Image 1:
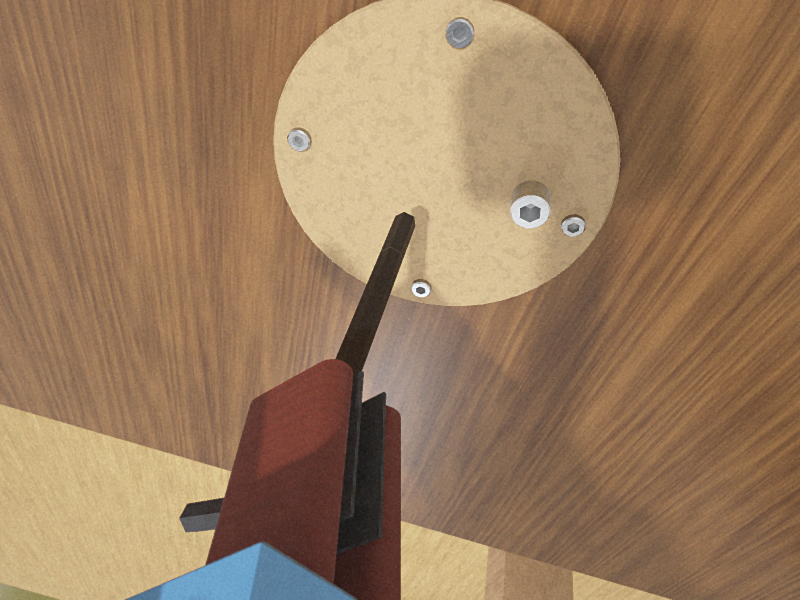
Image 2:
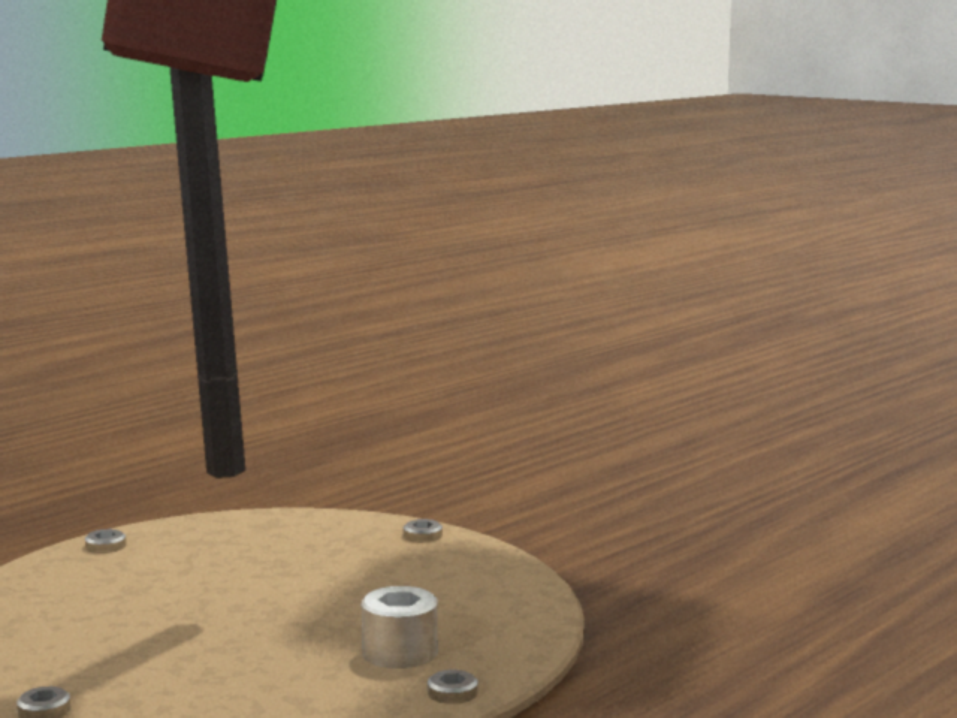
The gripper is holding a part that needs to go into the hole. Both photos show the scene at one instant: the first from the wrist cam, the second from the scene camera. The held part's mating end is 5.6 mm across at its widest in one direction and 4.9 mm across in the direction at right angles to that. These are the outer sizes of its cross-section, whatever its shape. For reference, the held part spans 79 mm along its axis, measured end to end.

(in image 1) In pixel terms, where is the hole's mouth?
(530, 213)
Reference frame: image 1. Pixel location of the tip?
(405, 220)
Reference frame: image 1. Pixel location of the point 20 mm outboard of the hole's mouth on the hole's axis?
(528, 260)
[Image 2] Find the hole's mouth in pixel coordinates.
(399, 599)
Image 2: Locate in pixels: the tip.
(226, 473)
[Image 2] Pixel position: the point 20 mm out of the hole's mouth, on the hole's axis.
(397, 456)
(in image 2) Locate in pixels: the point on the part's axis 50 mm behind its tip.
(195, 122)
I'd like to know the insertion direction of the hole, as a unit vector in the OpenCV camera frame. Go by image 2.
[0.00, 0.97, 0.23]
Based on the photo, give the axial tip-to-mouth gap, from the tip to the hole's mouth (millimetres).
12.2 mm
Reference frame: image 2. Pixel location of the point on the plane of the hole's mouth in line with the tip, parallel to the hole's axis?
(229, 554)
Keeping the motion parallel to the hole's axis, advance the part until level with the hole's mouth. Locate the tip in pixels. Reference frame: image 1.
(414, 194)
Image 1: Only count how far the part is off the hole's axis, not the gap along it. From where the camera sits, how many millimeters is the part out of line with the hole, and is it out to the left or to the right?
30.8 mm, to the left
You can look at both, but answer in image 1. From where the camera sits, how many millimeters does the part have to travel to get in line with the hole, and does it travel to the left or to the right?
30.8 mm, to the right
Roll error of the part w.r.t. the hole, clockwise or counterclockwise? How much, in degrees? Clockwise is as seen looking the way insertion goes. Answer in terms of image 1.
0 deg
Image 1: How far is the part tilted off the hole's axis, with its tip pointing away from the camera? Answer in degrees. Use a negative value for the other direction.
-1
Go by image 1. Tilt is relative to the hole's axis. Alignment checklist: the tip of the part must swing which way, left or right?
left
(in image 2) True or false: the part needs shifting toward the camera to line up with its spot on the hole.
True
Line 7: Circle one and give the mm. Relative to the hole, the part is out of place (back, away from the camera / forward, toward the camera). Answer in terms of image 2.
Back, away from the camera, 20.0 mm
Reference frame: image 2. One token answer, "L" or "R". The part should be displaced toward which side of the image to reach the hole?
R
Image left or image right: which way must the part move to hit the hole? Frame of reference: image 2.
Image right
